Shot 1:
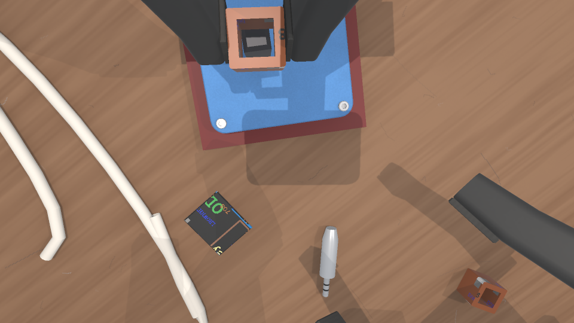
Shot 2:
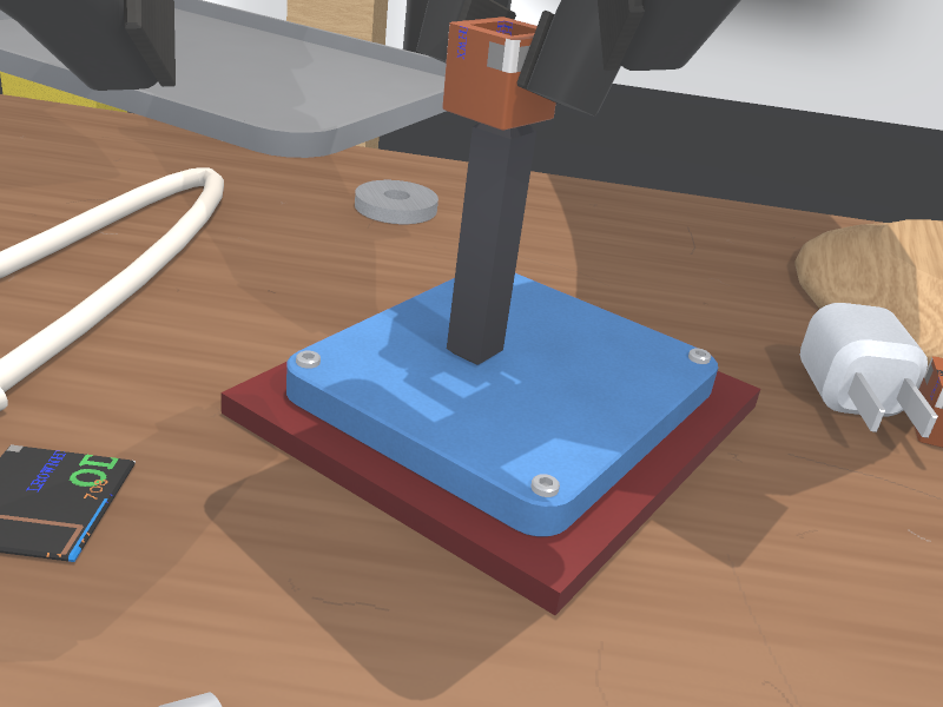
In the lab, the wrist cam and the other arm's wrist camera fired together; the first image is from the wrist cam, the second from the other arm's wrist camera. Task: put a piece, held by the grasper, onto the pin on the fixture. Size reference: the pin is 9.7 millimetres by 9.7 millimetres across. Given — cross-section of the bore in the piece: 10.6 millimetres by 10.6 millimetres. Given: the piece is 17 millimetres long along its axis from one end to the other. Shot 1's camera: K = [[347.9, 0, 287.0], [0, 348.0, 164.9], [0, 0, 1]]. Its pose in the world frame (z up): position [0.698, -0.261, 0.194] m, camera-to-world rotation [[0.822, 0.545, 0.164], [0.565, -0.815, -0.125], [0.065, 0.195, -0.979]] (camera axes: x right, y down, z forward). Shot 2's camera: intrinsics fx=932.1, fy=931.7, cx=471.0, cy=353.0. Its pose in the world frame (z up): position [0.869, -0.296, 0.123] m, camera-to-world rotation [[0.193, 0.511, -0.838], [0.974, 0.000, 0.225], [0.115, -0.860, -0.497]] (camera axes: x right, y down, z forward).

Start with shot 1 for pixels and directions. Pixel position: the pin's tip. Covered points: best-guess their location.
(255, 35)

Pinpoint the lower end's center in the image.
(258, 45)

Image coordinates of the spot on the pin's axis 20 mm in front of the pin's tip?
(253, 23)

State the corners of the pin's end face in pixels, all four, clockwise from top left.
(244, 26), (263, 23), (266, 44), (247, 47)

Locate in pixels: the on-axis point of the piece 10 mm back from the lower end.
(257, 41)

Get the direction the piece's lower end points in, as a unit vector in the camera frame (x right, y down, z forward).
[-0.05, -0.20, 0.98]

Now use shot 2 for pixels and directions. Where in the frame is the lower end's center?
(498, 114)

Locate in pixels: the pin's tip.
(505, 121)

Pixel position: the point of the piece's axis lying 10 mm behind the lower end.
(503, 64)

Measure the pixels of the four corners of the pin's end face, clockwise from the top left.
(483, 120), (501, 115), (528, 123), (510, 128)

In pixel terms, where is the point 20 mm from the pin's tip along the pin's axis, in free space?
(519, 21)

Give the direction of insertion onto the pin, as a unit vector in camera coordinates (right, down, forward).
[-0.12, 0.86, 0.50]

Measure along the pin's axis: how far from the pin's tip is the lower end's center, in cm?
0.23 cm

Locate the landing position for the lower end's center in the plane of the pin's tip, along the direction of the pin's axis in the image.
(496, 125)

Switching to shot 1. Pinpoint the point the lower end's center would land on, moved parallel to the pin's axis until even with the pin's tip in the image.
(258, 46)

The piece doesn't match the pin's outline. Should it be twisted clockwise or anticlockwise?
anticlockwise

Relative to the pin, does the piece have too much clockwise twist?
Yes.

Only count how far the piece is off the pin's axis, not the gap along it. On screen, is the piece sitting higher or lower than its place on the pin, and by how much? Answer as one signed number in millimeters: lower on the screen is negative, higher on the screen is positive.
-3.7 mm

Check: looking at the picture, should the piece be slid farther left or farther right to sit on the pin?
Farther left
